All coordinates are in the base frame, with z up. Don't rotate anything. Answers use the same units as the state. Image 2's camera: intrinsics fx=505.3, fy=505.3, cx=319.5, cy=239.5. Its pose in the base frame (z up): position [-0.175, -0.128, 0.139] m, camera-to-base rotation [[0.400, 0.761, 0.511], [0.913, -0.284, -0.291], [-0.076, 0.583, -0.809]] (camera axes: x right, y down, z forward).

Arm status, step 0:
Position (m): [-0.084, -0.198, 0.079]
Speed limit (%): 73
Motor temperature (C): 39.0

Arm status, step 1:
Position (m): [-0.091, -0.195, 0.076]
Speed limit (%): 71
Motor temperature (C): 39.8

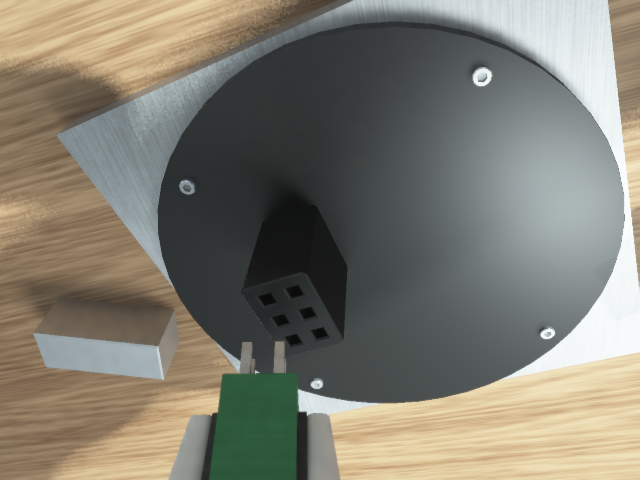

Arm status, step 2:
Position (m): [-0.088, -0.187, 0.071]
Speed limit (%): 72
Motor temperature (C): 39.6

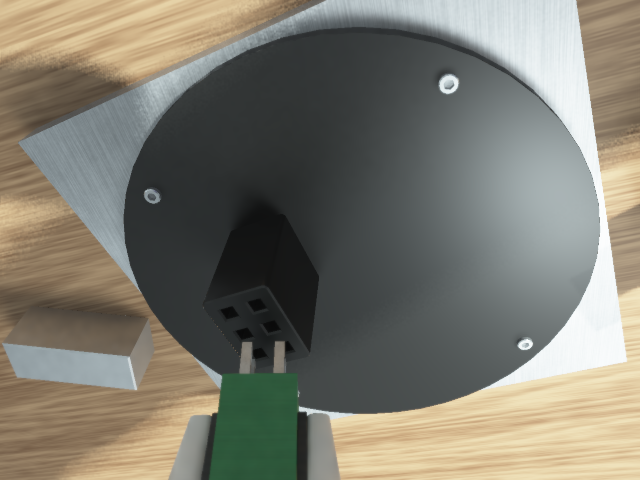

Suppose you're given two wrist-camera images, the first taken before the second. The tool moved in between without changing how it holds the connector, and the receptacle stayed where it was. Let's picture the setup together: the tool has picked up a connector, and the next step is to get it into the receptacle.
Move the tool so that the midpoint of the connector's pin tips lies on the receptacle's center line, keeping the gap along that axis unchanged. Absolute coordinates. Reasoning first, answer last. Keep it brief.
Now at [-0.088, -0.187, 0.071]
Move by [-0.006, 0.000, 0.000]
x: -0.088 - 0.006 = -0.094
y: -0.187 + 0.000 = -0.187
z: 0.071 + 0.000 = 0.071
So: [-0.094, -0.187, 0.071]
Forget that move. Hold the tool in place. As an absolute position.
[-0.088, -0.187, 0.071]
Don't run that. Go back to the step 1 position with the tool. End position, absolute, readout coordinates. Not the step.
[-0.091, -0.195, 0.076]
